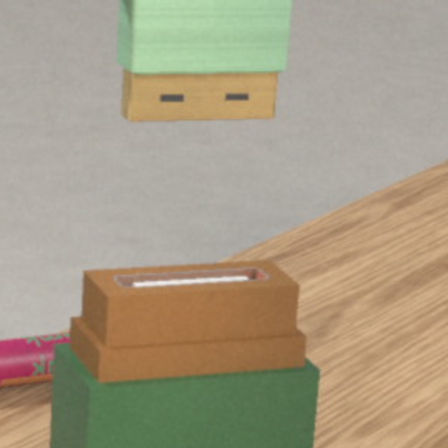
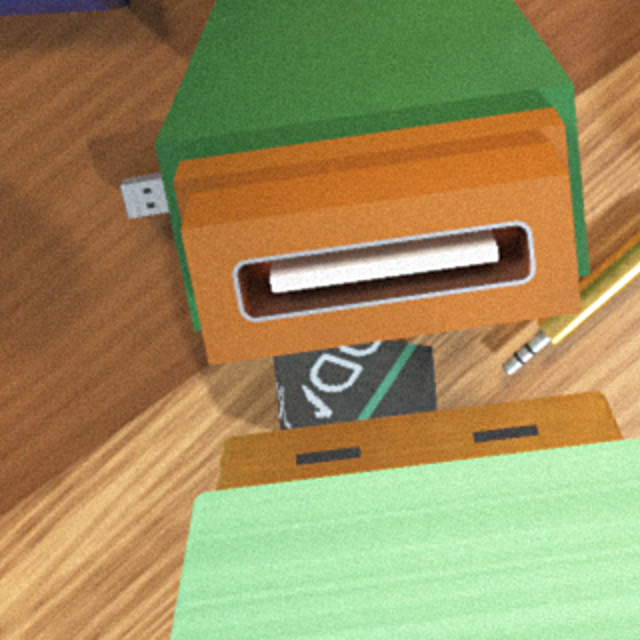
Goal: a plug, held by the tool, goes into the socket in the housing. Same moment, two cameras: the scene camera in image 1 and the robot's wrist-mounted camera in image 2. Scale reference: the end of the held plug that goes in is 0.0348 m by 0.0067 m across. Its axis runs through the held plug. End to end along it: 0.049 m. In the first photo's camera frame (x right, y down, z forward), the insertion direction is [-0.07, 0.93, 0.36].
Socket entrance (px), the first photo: x=191, y=277
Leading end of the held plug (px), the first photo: x=198, y=116
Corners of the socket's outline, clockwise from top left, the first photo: x=113, y=276, x=256, y=268, x=268, y=278, x=123, y=287
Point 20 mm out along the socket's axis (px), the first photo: x=197, y=194
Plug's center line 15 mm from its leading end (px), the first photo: x=202, y=50
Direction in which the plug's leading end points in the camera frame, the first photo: [-0.07, 0.93, 0.36]
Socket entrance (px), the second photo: x=384, y=271
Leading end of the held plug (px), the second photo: x=416, y=443
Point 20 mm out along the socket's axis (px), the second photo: x=393, y=351
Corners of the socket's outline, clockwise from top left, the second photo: x=234, y=265, x=526, y=223, x=532, y=278, x=245, y=319
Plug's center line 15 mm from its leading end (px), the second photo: x=430, y=550
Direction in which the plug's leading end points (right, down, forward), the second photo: [-0.03, -0.33, 0.94]
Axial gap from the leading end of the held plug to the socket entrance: 38.4 mm
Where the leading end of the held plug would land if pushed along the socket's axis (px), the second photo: x=393, y=266
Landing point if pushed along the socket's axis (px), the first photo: x=187, y=278

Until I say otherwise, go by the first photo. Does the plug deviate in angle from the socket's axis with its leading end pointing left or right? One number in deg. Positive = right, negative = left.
0

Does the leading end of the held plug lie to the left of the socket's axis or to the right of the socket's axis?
Left

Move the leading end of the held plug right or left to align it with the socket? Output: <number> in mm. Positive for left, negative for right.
-0.9

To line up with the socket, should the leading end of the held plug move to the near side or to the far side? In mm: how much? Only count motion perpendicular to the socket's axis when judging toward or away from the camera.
0.9 mm to the far side

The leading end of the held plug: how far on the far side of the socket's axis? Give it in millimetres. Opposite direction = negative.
-0.9

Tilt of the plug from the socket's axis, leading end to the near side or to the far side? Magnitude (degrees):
0°
